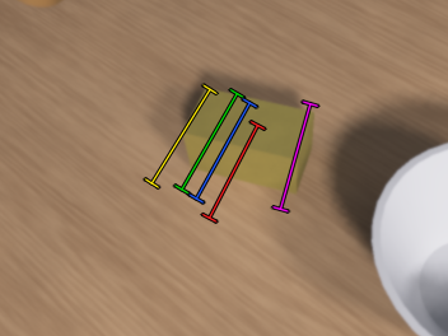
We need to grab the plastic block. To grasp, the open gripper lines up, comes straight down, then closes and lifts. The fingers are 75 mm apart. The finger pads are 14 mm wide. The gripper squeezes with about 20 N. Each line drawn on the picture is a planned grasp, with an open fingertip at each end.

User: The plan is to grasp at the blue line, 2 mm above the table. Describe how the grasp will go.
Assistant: It's held firmly, and lifts cleanly.
